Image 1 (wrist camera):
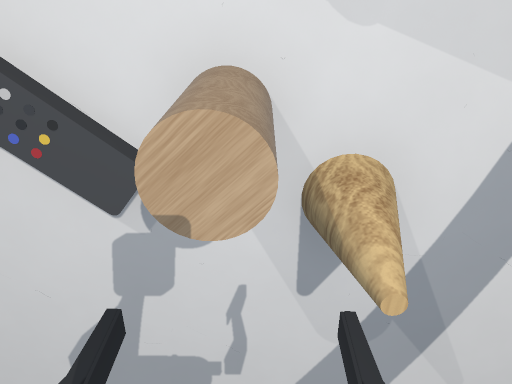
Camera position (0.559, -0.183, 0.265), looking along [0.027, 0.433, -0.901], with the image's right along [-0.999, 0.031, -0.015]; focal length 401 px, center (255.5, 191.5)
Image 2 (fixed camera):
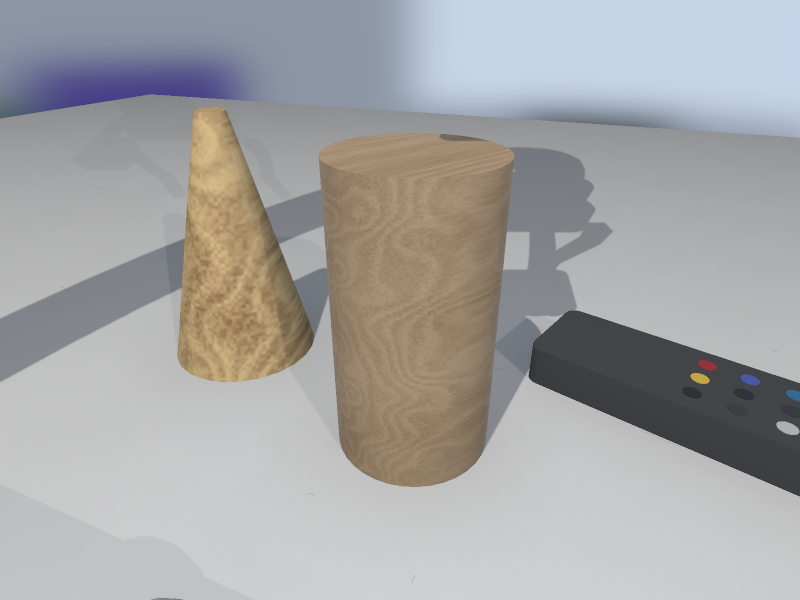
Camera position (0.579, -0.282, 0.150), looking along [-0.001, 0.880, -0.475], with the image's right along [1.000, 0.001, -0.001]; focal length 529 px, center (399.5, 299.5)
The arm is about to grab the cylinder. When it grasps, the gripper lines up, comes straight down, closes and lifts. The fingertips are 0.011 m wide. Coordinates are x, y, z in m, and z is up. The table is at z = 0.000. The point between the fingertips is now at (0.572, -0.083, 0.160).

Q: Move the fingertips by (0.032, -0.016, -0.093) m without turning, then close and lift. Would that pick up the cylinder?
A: No
